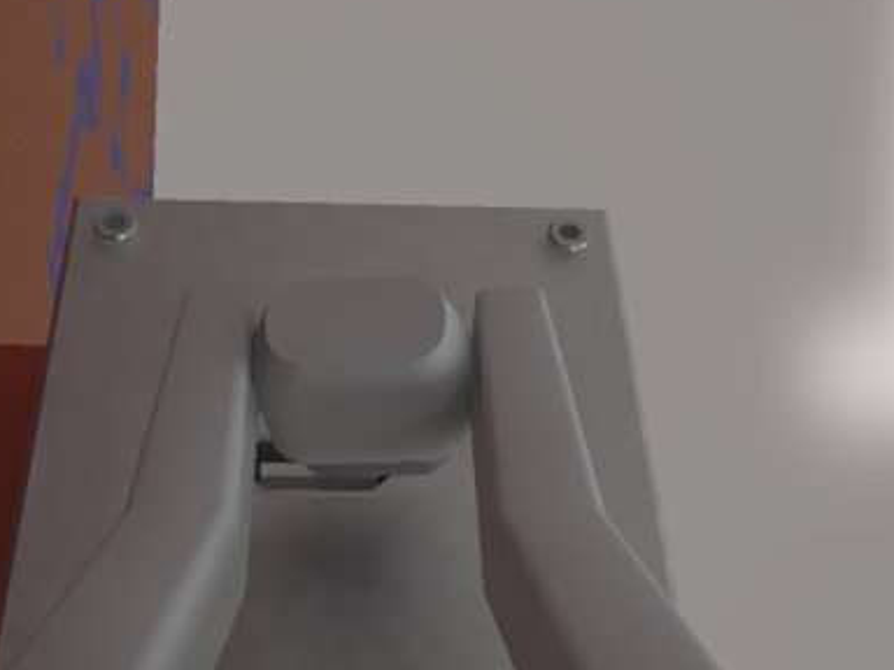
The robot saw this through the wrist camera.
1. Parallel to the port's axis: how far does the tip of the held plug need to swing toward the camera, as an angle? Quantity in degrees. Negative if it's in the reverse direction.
10

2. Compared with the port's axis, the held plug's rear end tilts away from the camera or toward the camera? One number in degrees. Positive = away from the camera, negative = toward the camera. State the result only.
-10

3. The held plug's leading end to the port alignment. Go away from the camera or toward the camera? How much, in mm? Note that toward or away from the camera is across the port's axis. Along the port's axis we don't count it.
2.7 mm away

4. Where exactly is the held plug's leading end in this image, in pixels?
(374, 453)

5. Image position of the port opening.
(319, 465)

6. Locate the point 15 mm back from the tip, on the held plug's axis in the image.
(364, 386)

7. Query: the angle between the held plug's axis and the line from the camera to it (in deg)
20

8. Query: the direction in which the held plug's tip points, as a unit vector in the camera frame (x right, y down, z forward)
[0.06, 0.48, 0.87]

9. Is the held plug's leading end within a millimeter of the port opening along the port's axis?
No

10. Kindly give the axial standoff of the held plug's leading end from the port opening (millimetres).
8.0

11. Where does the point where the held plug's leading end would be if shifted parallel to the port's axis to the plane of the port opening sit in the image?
(370, 494)

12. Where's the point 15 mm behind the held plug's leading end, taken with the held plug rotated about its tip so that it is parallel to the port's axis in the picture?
(384, 359)
